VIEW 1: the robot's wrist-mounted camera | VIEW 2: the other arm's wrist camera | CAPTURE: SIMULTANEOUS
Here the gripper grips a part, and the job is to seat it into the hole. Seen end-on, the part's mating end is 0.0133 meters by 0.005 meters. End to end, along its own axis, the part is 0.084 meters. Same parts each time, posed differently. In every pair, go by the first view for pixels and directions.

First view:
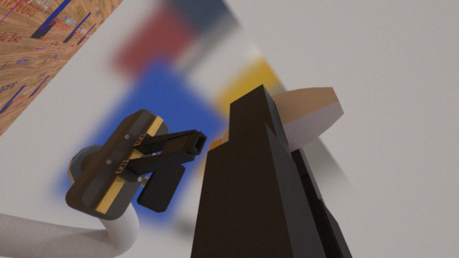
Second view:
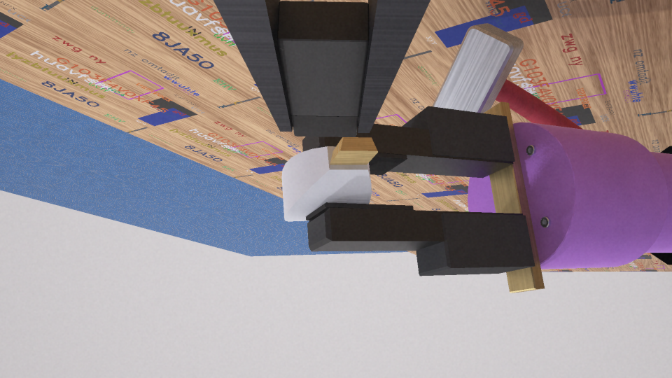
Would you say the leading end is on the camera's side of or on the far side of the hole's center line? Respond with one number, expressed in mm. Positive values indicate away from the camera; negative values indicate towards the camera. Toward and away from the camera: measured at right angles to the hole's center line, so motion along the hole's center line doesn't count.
-8

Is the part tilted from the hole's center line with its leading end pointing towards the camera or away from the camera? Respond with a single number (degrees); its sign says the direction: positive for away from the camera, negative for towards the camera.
-11

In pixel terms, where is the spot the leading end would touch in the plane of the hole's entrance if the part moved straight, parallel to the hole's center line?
(193, 152)

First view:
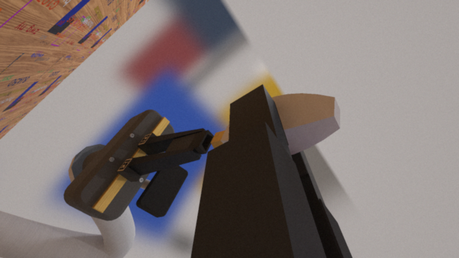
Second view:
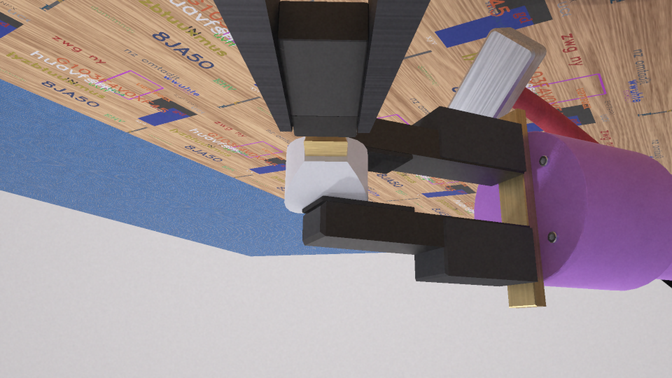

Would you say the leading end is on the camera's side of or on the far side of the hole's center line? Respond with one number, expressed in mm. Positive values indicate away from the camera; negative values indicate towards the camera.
0

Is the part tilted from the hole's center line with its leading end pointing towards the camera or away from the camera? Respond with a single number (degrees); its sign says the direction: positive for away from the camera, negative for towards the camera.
0

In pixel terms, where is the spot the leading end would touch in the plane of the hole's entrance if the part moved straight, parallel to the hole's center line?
(207, 141)

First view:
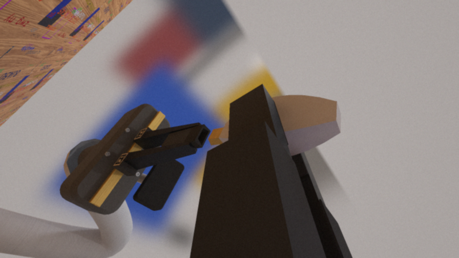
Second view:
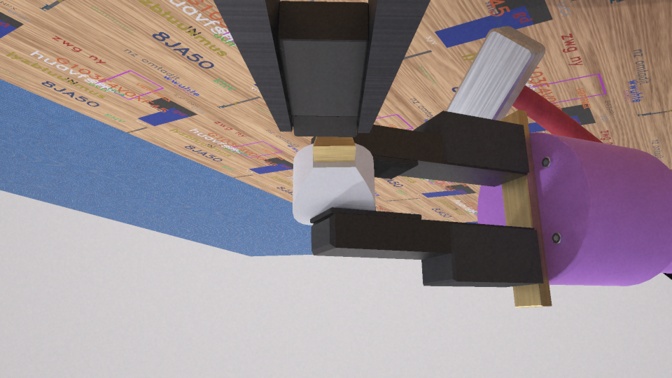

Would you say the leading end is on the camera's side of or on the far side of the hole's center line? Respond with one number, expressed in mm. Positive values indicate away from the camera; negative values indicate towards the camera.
-2

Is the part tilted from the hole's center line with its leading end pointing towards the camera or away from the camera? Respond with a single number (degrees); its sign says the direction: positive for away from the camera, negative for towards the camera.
-2

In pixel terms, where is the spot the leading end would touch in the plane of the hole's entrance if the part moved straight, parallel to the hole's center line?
(202, 138)
